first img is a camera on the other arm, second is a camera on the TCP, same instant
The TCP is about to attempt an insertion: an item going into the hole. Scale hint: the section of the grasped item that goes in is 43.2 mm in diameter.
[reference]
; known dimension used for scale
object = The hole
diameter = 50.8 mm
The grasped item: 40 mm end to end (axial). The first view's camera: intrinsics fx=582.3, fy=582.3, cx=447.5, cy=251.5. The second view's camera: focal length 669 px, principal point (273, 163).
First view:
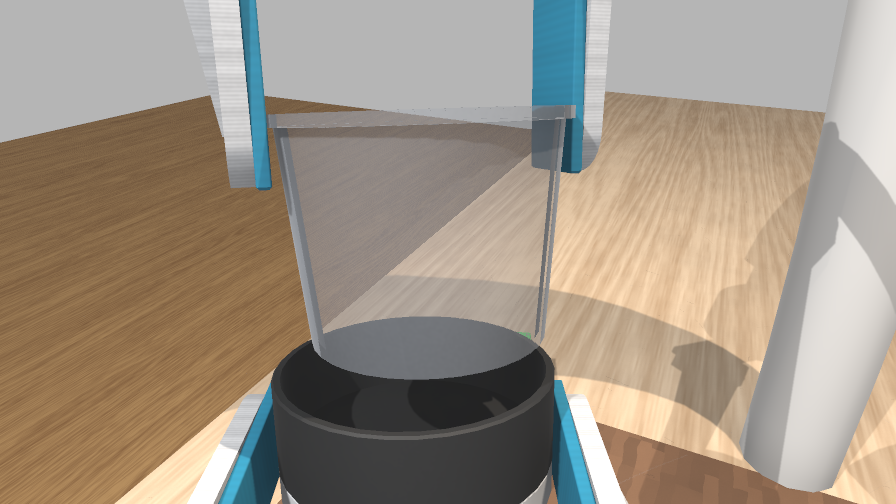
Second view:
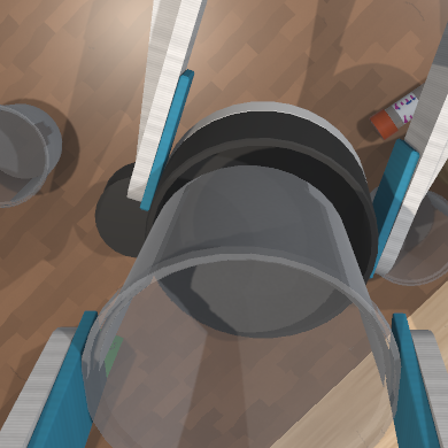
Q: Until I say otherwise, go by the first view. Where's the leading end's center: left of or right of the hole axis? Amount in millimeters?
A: Right, 3 mm
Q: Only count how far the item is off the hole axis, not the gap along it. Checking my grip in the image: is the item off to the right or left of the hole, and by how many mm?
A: Right, 3 mm
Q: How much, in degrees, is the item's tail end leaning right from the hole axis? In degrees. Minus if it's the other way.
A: -1
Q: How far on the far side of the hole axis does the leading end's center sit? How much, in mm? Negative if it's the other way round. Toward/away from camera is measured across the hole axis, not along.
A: -2
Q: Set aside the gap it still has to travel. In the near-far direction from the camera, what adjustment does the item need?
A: Move it farther from the camera.
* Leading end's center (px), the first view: (429, 328)
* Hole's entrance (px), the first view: (414, 362)
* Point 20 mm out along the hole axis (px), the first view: (411, 263)
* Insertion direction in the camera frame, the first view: [0.02, 0.97, 0.23]
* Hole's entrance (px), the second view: (261, 246)
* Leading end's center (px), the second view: (249, 254)
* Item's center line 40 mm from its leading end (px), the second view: (241, 388)
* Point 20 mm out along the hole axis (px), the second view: (258, 298)
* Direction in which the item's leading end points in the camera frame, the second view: [0.00, -0.43, 0.90]
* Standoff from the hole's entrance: 8 mm
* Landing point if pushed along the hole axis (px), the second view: (251, 236)
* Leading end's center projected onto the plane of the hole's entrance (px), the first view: (430, 366)
